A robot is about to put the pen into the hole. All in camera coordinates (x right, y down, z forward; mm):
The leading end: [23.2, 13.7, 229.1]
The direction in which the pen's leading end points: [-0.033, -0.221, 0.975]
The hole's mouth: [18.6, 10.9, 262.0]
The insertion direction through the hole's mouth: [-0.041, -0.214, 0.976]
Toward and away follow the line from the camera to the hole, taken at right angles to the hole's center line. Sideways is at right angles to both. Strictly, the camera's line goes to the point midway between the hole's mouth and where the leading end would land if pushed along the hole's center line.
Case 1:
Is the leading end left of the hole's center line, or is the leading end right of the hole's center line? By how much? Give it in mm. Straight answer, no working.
4.8 mm right

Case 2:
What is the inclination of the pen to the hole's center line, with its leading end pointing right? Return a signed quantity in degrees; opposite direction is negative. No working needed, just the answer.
+1

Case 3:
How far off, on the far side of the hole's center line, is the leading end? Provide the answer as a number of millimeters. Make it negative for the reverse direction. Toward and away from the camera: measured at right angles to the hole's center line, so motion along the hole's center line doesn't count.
-2.6
